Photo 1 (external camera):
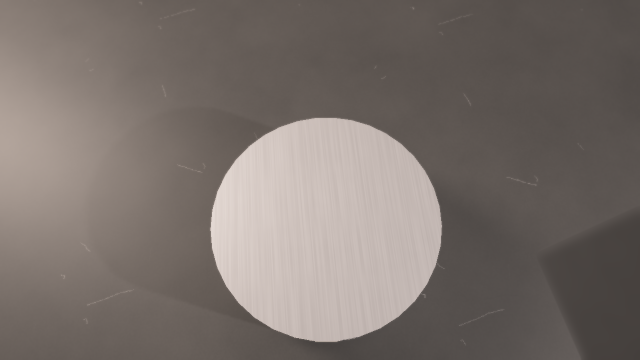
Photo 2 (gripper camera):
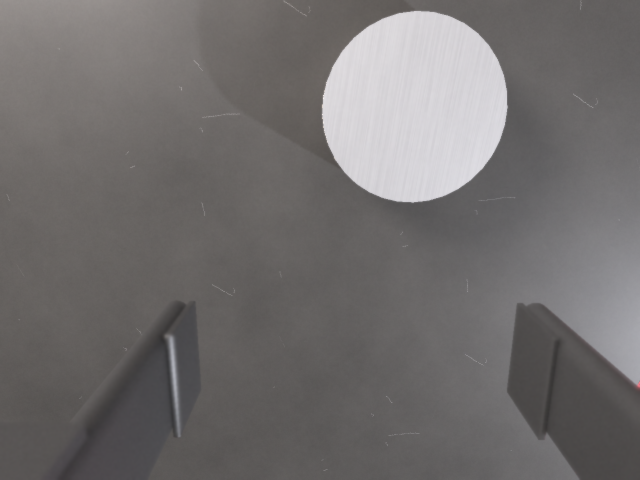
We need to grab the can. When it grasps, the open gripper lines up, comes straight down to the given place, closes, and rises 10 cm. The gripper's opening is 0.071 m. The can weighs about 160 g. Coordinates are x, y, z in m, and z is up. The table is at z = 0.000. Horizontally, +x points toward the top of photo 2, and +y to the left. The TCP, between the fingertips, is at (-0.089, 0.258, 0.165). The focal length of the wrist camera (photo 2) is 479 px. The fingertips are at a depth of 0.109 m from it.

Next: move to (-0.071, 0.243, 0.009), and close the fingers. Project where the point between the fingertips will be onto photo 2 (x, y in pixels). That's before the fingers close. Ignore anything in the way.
(365, 180)

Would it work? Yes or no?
No

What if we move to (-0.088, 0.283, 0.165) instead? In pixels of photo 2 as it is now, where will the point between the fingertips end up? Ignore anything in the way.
(242, 343)

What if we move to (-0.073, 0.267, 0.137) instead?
(315, 248)
